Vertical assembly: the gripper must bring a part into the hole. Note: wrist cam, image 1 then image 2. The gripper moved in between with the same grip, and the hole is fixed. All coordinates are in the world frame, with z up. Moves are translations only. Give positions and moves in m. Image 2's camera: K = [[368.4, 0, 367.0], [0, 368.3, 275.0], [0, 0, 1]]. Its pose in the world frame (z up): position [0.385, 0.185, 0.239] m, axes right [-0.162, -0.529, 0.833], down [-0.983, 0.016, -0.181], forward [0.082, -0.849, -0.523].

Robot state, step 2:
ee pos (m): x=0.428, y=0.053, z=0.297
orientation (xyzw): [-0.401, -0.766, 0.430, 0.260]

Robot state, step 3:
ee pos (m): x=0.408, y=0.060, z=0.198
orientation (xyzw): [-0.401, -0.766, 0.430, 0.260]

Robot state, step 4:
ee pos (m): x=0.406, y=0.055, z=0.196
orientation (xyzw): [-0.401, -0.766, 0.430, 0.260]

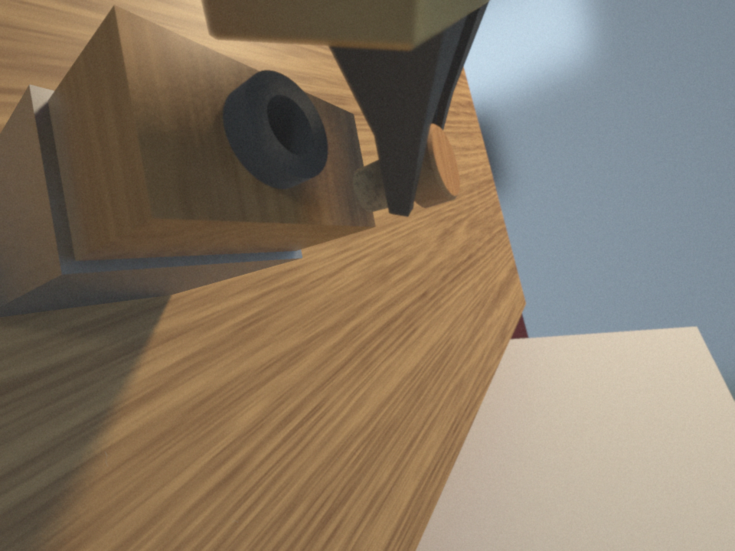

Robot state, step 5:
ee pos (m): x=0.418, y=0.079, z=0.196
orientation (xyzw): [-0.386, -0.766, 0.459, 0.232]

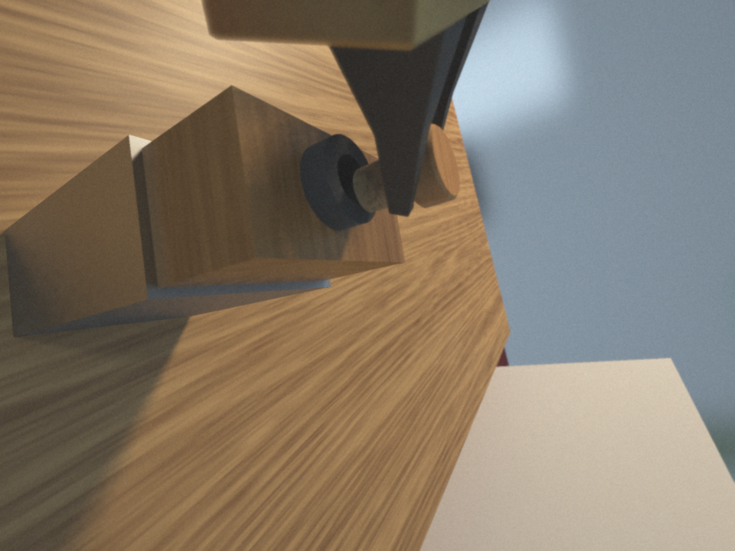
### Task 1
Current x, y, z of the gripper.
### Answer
x=0.418, y=0.079, z=0.196
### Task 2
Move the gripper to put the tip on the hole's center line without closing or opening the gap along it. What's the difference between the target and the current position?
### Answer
x=0.004, y=0.003, z=0.000
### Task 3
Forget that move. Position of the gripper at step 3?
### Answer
x=0.408, y=0.060, z=0.198
